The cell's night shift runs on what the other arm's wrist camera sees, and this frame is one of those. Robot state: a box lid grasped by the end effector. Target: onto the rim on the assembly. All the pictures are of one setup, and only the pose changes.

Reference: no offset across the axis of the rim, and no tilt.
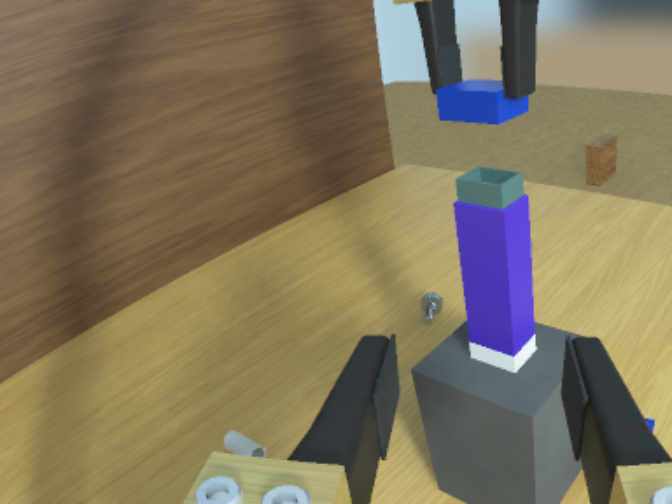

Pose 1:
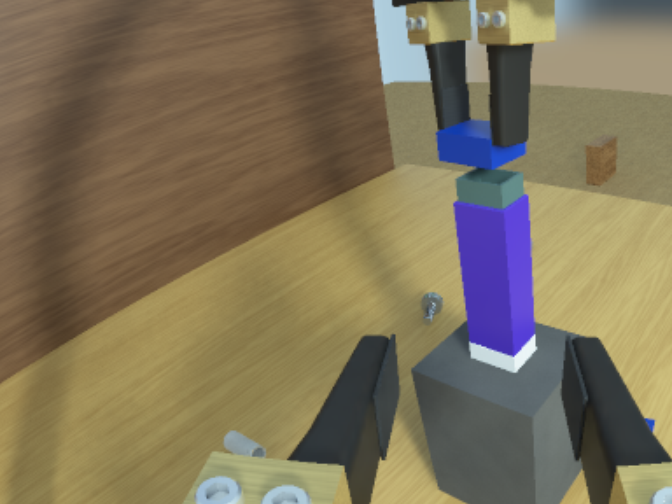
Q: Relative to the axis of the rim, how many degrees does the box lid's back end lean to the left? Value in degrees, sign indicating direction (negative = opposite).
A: 0

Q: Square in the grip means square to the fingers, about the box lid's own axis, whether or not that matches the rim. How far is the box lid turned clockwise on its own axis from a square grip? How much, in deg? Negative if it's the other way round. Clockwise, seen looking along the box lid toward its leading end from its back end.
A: -14

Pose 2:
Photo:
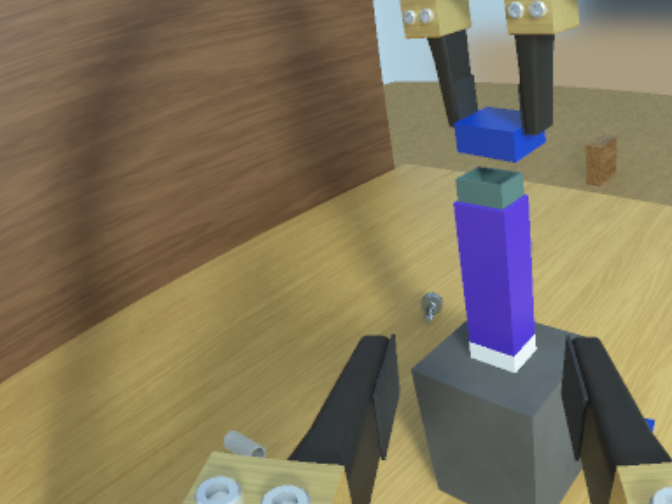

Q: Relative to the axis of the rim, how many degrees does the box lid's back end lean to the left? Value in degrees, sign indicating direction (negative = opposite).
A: 1

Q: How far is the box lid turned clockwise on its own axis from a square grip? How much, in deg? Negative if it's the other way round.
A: 2

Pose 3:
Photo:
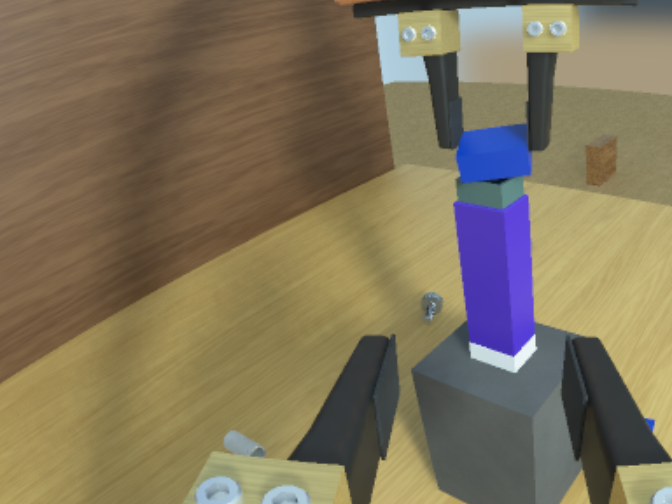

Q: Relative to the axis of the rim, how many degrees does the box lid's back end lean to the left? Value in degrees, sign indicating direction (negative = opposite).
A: 7

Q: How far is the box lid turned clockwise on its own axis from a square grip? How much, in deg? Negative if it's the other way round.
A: -11
